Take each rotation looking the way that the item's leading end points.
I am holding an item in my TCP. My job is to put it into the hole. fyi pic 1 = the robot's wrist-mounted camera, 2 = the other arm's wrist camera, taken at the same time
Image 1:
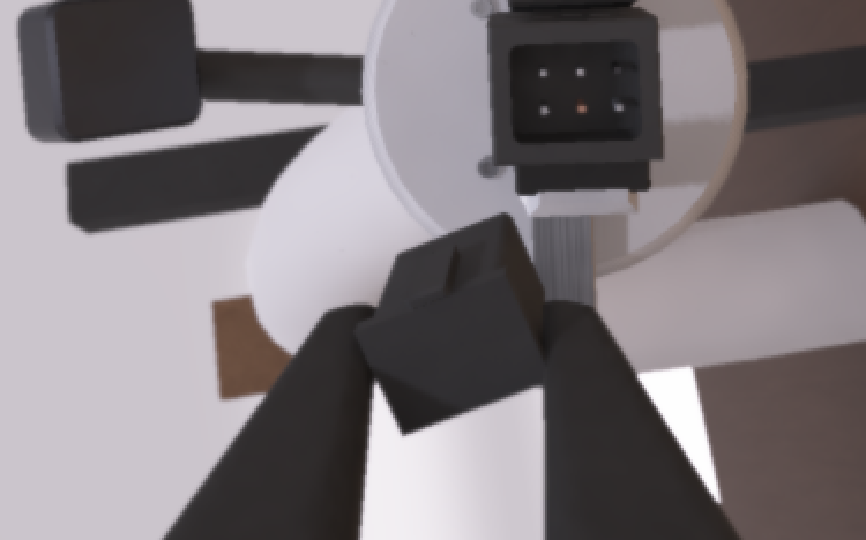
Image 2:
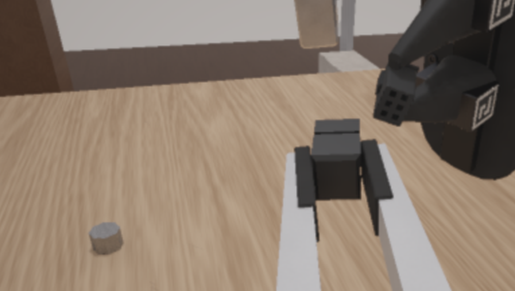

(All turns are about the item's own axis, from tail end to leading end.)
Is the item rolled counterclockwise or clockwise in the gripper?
counterclockwise
